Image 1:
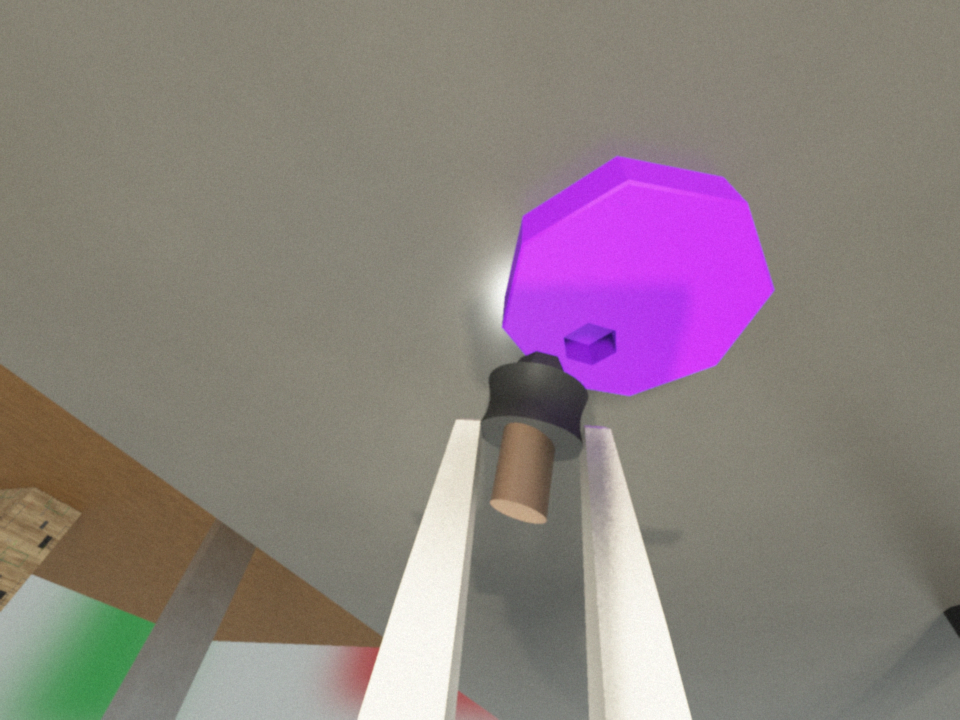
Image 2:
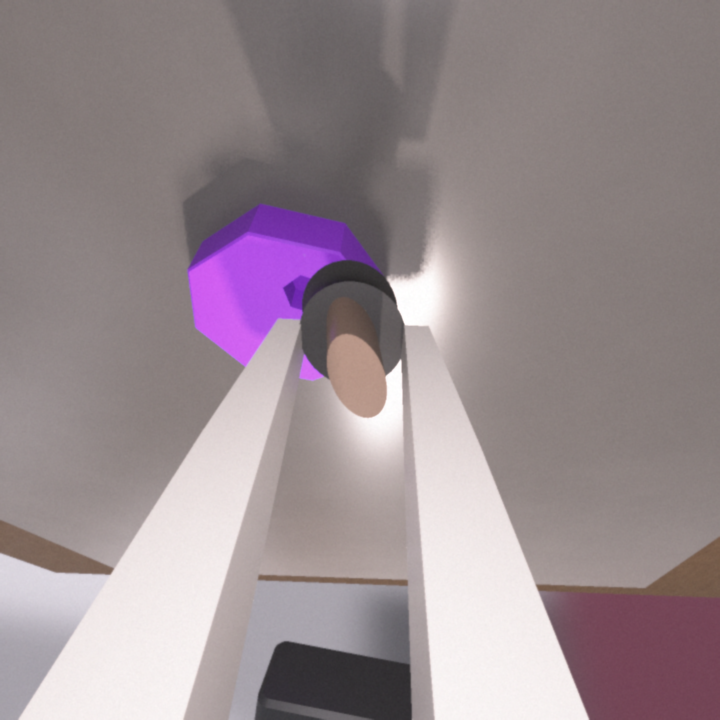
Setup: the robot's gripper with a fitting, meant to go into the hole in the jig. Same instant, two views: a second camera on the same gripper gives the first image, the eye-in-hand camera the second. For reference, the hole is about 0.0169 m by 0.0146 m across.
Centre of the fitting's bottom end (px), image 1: (542, 362)
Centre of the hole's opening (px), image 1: (590, 344)
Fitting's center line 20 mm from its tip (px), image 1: (532, 425)
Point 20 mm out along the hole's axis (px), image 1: (598, 395)
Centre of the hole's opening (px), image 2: (307, 295)
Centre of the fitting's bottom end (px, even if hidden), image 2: (349, 298)
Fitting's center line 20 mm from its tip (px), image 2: (352, 329)
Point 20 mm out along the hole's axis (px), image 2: (297, 340)
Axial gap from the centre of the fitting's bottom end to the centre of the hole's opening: 4.2 mm
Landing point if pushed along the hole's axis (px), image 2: (350, 289)
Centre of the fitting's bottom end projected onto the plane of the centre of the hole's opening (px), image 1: (541, 352)

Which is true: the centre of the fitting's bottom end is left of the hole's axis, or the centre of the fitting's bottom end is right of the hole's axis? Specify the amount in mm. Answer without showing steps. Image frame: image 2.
13.1 mm right

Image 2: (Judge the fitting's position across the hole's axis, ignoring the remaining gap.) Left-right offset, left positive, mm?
-13.1 mm

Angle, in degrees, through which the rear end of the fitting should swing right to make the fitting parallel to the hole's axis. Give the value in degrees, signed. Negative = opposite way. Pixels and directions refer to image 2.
-5

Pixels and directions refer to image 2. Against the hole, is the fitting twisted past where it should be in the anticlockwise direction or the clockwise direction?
anticlockwise

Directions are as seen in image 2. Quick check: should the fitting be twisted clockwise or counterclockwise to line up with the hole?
clockwise

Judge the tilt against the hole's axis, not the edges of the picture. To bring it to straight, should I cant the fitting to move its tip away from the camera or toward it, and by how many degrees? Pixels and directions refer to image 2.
Tip toward the camera, 18°

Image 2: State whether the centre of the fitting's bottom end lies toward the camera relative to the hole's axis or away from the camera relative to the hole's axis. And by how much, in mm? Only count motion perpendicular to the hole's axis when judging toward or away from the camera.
6.0 mm toward

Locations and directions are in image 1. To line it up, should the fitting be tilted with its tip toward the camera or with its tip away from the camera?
Tilt it 15° with its tip away from the camera.

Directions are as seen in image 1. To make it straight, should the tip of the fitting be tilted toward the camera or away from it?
The tip should be tilted 15° away from the camera.
